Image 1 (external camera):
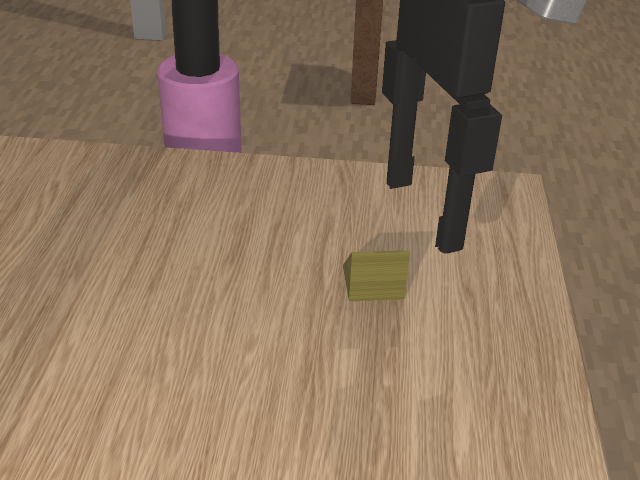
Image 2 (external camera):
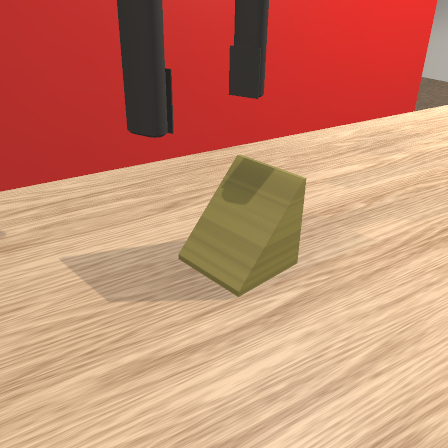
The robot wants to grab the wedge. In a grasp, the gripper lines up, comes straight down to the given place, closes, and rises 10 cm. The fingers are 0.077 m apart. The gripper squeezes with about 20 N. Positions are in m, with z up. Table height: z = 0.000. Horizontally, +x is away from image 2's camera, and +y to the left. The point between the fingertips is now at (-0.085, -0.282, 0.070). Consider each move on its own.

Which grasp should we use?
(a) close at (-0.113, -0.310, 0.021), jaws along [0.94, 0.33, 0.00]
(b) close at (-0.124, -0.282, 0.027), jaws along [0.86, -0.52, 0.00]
(a)
